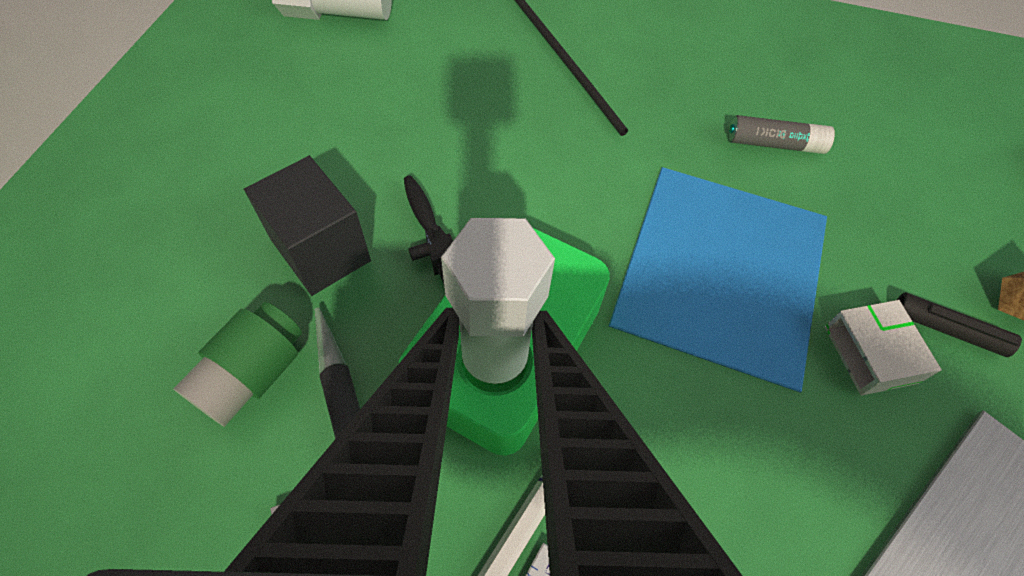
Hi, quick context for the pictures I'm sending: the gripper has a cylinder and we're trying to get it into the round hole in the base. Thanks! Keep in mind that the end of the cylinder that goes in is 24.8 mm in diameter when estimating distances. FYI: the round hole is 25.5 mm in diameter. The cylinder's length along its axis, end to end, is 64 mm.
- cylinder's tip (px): x=495, y=352
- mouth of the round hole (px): x=494, y=359
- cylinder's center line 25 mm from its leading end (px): x=496, y=321
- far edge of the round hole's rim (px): x=495, y=329
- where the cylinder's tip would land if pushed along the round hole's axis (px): x=494, y=359
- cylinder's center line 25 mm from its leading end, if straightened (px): x=495, y=321
